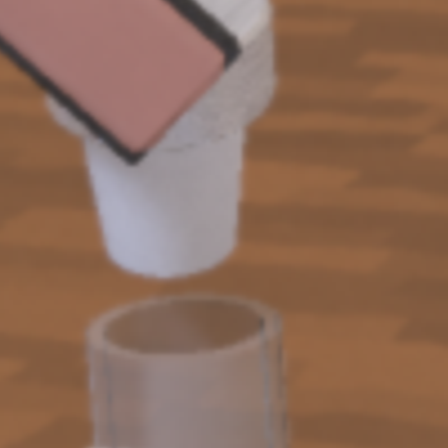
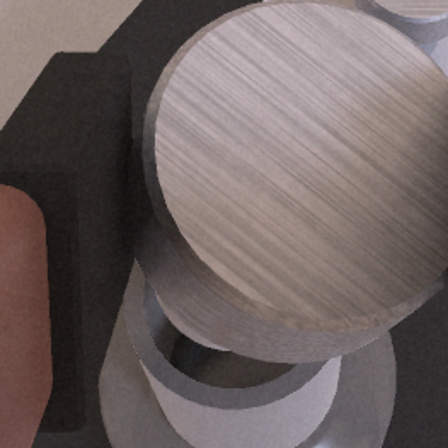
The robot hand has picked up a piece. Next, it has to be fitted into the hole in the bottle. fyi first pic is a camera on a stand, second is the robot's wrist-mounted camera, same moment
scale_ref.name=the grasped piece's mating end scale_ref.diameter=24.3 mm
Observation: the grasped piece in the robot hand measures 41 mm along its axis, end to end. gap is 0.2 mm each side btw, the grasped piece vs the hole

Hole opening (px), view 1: [183, 326]
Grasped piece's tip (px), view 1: [170, 240]
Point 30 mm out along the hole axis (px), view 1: [170, 138]
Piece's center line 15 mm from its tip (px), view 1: [165, 156]
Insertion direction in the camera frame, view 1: [0.07, 0.97, 0.23]
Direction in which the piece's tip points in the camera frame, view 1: [0.06, 0.88, 0.47]
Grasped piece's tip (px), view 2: [231, 271]
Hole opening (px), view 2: [236, 294]
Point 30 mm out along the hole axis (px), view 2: [225, 219]
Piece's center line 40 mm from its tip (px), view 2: [319, 154]
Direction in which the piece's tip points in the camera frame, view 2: [-0.28, 0.43, 0.86]
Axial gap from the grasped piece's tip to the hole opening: 13.8 mm
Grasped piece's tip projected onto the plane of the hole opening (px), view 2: [235, 302]
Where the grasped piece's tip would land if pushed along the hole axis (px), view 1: [177, 327]
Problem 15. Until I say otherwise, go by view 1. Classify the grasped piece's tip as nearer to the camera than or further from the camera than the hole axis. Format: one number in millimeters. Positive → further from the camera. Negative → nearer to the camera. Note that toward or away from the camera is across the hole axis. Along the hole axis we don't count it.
0.0
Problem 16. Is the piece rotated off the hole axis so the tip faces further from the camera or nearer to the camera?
Further
